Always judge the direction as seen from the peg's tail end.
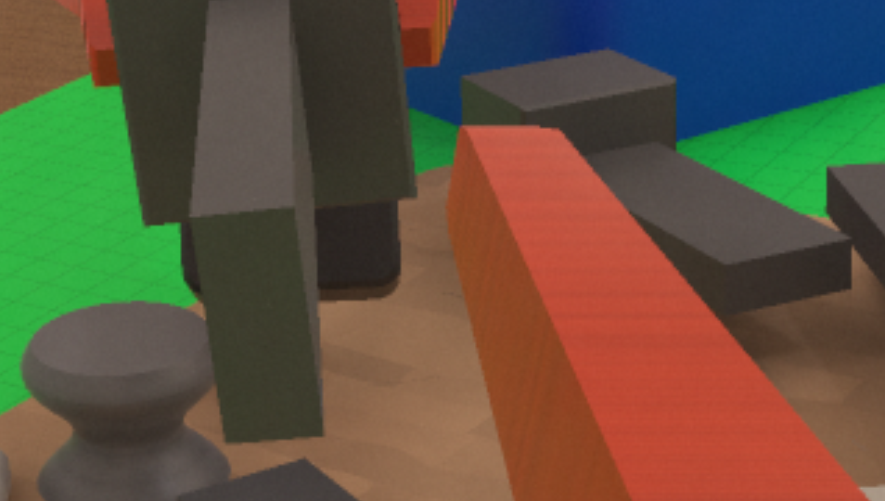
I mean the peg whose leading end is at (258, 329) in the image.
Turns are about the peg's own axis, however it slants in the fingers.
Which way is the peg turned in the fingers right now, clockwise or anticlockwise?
Clockwise

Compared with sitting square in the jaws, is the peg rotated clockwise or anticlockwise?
Clockwise
